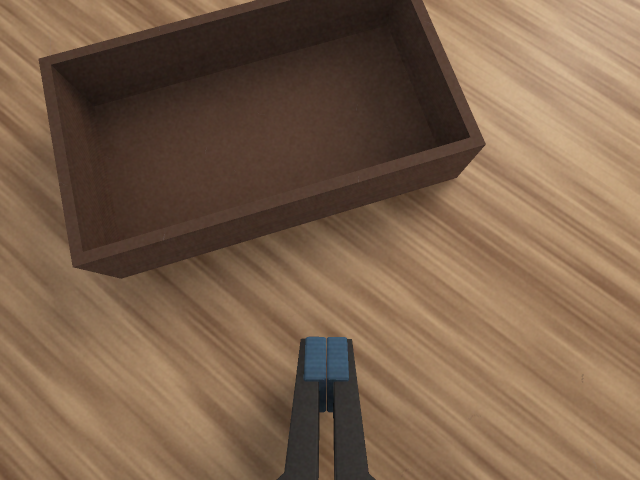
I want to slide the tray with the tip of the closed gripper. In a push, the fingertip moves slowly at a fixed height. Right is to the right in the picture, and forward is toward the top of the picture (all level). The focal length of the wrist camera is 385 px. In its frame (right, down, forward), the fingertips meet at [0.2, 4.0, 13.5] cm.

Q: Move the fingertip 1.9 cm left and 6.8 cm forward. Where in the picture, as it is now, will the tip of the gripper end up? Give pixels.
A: [277, 172]

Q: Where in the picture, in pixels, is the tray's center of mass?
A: [262, 128]

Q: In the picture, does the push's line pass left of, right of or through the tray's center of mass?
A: Through it

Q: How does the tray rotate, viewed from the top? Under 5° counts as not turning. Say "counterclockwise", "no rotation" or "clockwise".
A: no rotation

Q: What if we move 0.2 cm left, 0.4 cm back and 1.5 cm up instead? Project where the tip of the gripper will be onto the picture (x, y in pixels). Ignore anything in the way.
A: [318, 372]
